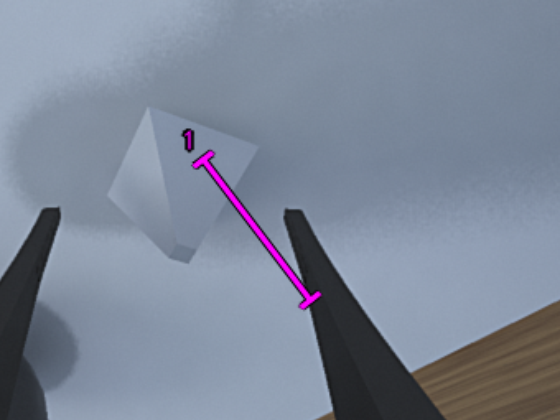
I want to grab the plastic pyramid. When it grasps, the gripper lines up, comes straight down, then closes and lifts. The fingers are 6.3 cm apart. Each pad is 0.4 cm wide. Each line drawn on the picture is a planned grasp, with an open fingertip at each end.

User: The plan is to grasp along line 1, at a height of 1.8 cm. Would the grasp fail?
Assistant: Yes
